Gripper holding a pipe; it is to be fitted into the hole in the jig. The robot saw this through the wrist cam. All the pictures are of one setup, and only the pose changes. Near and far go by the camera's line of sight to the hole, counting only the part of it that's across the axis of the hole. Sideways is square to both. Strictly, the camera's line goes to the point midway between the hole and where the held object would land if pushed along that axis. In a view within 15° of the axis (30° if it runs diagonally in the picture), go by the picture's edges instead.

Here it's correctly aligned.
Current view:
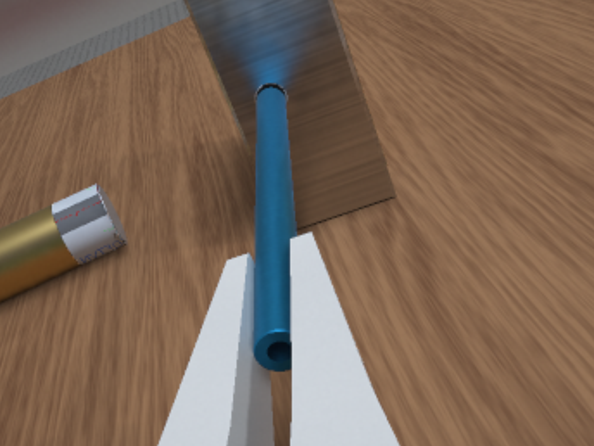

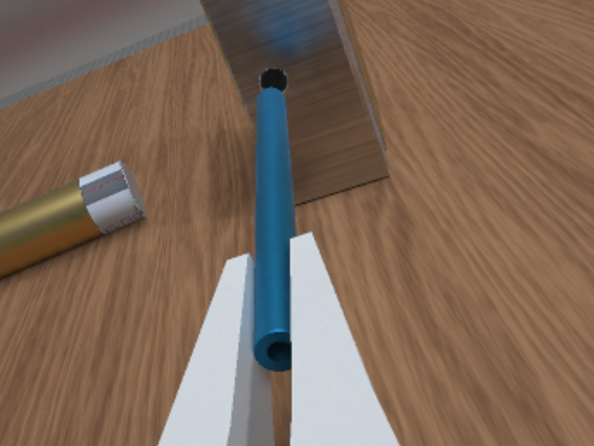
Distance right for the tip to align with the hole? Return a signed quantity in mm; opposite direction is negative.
-0.2

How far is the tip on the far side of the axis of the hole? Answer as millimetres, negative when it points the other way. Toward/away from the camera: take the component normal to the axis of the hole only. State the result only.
-2.1
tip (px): x=271, y=101
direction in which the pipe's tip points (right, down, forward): [-0.01, -0.52, 0.86]

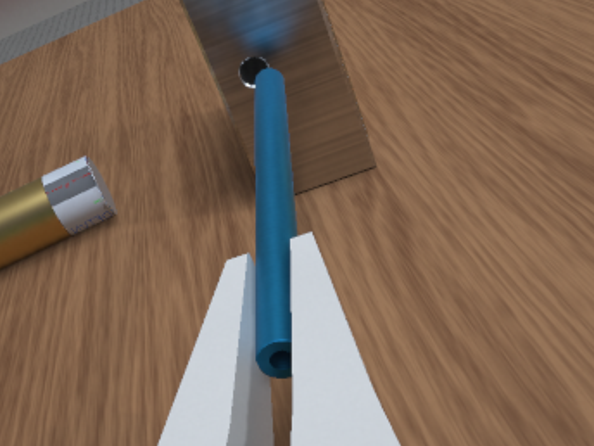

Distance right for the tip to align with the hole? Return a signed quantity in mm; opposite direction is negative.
-3.5

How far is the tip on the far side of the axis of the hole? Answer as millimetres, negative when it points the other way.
-1.2

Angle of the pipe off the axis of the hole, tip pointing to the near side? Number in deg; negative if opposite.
1
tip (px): x=269, y=82
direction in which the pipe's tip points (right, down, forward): [-0.01, -0.57, 0.82]

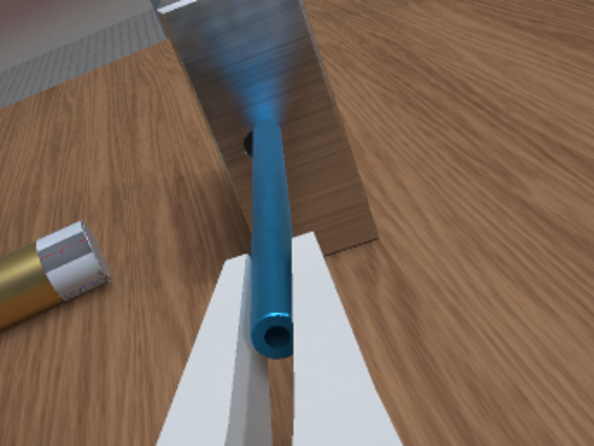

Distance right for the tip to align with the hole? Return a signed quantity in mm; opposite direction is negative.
-2.4

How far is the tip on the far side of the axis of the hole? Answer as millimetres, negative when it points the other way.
-2.9

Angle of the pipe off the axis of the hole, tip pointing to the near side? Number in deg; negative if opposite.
-5
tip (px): x=267, y=133
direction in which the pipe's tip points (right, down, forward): [-0.01, -0.42, 0.91]

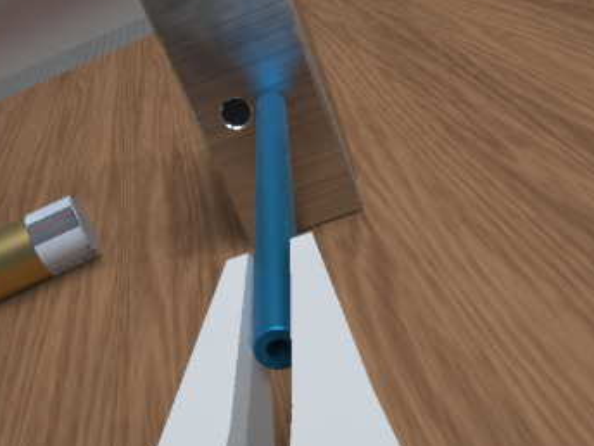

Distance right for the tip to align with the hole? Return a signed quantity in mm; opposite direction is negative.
-8.5

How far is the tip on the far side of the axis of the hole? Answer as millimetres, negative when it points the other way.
-2.5

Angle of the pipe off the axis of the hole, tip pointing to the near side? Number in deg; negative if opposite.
-1
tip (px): x=271, y=106
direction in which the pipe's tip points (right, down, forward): [0.00, -0.50, 0.86]

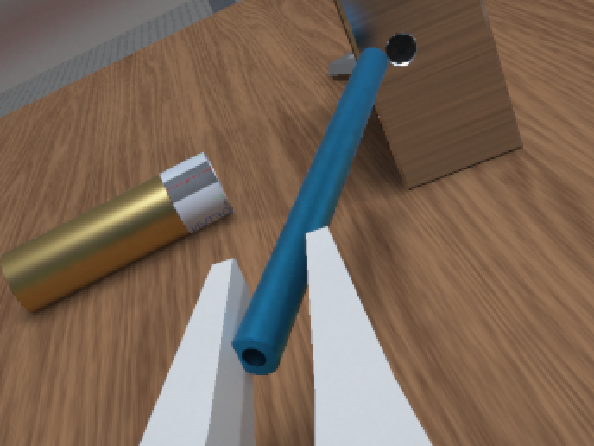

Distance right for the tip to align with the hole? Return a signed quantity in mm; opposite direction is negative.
7.1
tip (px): x=372, y=62
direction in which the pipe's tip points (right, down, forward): [0.27, -0.60, 0.75]

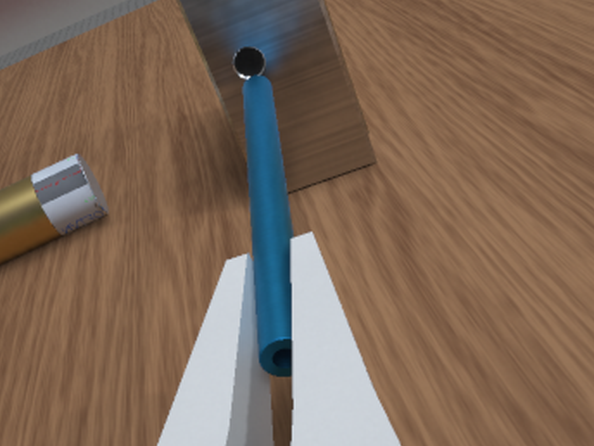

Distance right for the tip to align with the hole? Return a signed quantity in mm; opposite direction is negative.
-2.0

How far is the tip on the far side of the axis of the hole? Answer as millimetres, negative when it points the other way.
4.7

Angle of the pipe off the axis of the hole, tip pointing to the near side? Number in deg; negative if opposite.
1
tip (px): x=257, y=89
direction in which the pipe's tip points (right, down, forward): [-0.05, -0.55, 0.83]
